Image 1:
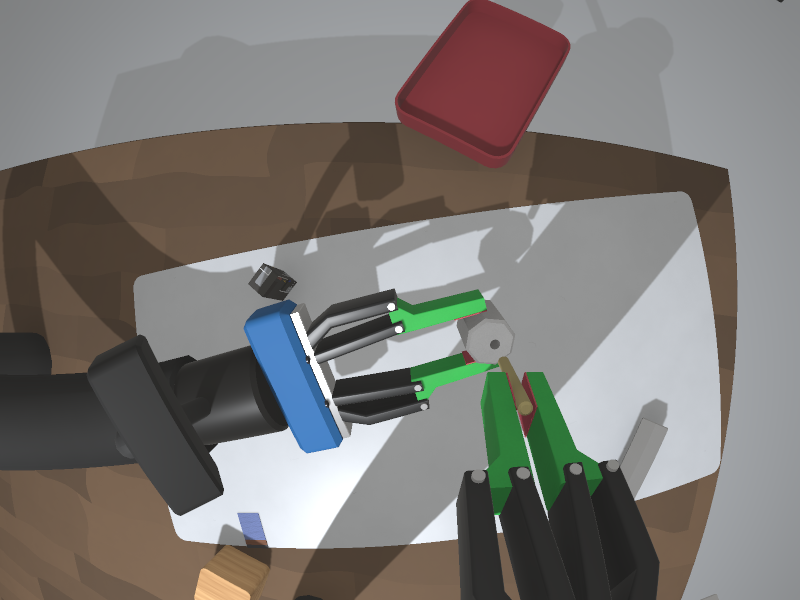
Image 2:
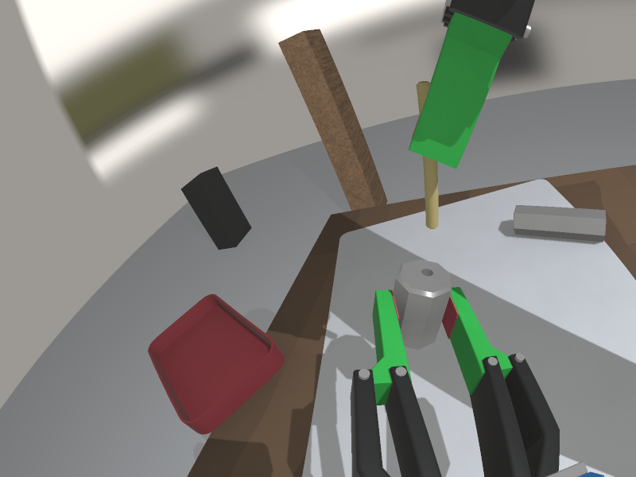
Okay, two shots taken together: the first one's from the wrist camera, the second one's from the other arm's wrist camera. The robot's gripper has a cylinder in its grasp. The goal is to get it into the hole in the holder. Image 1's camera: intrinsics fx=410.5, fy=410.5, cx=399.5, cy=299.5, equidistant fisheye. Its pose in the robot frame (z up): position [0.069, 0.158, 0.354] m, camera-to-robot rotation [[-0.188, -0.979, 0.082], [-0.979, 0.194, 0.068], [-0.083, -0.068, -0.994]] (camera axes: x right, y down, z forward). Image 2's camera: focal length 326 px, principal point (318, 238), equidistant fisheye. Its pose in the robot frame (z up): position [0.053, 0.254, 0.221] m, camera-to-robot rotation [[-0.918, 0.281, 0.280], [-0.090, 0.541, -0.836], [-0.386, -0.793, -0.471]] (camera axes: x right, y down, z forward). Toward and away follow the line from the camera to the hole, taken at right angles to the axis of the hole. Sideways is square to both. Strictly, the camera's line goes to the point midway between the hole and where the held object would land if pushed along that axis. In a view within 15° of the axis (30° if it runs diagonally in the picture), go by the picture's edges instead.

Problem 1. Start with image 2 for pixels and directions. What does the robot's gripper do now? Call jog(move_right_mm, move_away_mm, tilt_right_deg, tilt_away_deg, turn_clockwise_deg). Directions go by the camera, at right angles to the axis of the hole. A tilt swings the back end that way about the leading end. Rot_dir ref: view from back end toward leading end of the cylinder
jog(2.2, 2.2, 9, 8, 0)
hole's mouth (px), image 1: (495, 344)
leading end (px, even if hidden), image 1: (503, 361)
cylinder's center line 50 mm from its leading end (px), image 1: (519, 394)
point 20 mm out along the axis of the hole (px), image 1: (503, 359)
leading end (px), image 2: (432, 226)
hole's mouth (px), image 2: (427, 272)
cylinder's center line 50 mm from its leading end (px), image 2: (427, 121)
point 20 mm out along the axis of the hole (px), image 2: (434, 239)
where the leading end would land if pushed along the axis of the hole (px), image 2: (422, 273)
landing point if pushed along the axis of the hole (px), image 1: (492, 340)
